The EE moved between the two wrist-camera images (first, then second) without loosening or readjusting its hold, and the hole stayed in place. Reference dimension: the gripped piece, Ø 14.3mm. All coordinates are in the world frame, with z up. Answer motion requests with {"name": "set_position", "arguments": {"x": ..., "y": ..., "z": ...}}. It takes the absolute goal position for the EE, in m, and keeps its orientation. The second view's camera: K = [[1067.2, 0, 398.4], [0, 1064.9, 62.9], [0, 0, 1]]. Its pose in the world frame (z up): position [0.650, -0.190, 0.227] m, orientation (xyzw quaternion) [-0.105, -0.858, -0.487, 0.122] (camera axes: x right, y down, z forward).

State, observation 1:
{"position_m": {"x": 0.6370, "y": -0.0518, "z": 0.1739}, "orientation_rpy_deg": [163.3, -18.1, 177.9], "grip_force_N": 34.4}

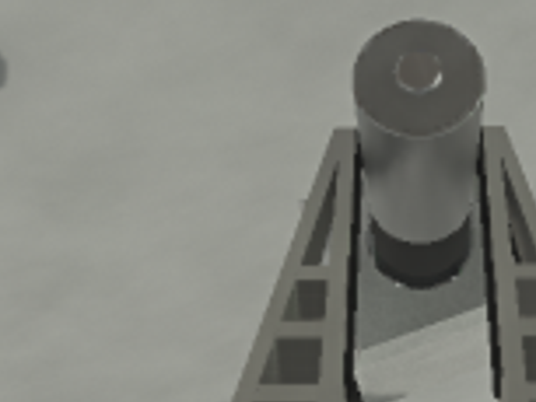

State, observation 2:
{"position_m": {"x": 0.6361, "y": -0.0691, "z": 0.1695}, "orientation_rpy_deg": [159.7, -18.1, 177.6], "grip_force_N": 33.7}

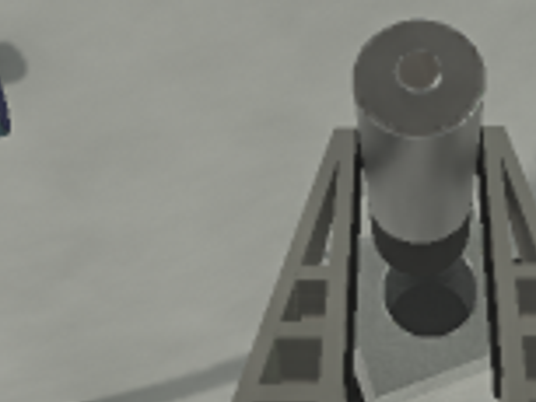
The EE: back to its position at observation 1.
{"name": "set_position", "arguments": {"x": 0.6370, "y": -0.0518, "z": 0.1739}}

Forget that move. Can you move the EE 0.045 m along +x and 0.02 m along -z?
{"name": "set_position", "arguments": {"x": 0.6811, "y": -0.0691, "z": 0.1495}}
